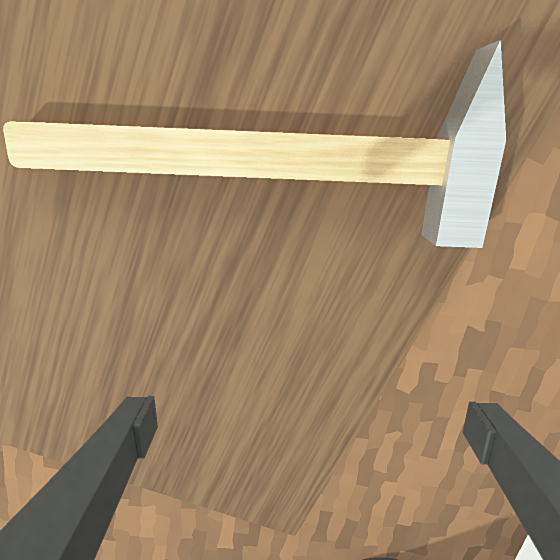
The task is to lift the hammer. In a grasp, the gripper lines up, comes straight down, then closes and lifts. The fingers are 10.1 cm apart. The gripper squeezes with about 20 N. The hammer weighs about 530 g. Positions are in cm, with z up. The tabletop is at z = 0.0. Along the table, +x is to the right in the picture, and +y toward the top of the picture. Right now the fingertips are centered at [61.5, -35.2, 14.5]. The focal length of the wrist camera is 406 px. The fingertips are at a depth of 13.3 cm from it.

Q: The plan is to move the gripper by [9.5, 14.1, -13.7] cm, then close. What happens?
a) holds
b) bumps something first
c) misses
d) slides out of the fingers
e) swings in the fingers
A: c

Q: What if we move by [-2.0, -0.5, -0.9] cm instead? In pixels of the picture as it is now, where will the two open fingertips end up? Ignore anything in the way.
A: [109, 405] and [396, 410]

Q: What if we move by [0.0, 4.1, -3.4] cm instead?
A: [172, 261] and [444, 265]
